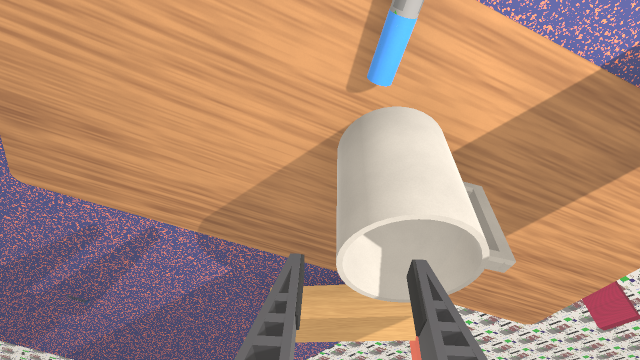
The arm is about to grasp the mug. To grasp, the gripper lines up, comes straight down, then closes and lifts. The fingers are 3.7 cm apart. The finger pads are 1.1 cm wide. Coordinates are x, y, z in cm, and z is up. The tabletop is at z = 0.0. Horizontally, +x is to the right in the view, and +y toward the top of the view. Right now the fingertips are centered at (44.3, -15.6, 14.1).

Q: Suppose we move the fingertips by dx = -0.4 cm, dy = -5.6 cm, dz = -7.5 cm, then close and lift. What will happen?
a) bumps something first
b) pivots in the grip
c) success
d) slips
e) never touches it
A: c

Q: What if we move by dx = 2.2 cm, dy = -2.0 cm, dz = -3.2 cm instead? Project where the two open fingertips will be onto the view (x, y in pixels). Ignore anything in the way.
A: (358, 232) and (438, 236)

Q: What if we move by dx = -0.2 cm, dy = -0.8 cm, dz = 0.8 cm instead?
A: (297, 294) and (402, 300)

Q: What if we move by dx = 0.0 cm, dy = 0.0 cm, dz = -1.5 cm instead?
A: (307, 230) and (403, 234)

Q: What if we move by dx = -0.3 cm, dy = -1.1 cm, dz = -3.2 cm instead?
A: (305, 217) and (388, 220)
